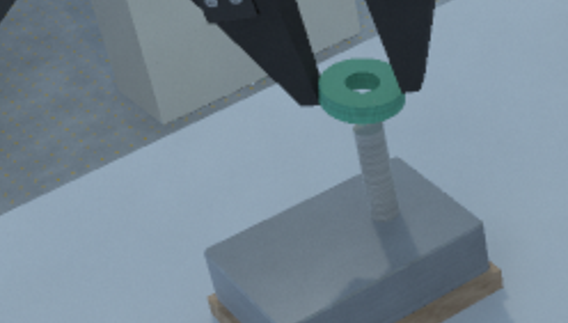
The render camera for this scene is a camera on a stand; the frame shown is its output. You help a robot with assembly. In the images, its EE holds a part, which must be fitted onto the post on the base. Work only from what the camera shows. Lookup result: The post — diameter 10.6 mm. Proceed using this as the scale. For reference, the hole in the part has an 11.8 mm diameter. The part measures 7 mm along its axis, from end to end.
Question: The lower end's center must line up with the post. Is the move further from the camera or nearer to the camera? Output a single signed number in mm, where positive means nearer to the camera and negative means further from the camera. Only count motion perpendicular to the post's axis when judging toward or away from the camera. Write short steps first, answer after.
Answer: Lower end at (362, 99), post at (368, 127)
Gap along the axis ≈ 12.5 mm
Pushed straight on, it lands at (368, 129)
Its miss has a component of 2.6 px nearer to the camera
Scale that way ≈ 1.6 px/mm
Offset = 2.6 / 1.6 = 1.6 mm
Final answer: -1.6
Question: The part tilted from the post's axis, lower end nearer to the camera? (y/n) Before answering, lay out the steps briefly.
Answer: If it were straight, the part would be seen about 58° from end-on
It's seen about 54° from end-on
Its top leans 58 - 54 = 4° nearer to the camera, so its lower end points further from the camera
Final answer: No
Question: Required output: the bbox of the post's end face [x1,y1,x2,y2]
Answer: [352, 118, 383, 135]
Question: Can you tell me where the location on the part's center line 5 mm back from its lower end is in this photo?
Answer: (362, 87)
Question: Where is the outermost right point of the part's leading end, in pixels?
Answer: (405, 96)
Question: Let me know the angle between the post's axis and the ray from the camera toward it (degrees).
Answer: 57
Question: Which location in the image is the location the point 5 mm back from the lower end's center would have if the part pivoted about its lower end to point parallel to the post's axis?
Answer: (360, 87)
